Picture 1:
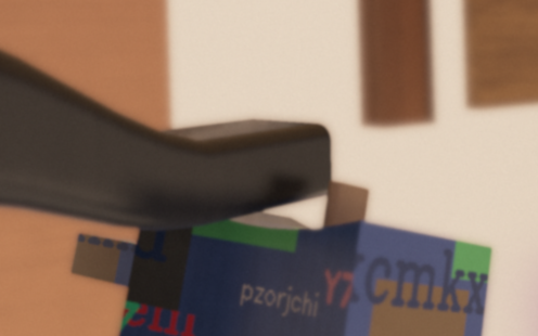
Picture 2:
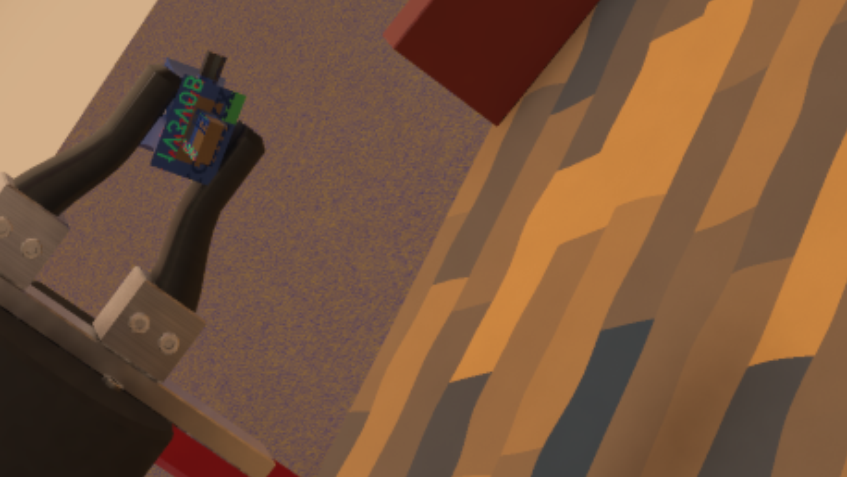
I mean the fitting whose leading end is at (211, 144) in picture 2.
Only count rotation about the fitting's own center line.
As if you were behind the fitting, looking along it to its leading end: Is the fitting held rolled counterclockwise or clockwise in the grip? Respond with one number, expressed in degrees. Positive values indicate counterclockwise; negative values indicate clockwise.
-16
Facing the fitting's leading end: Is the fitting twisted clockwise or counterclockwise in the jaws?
Counterclockwise
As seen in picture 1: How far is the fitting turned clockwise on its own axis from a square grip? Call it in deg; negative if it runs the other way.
+16
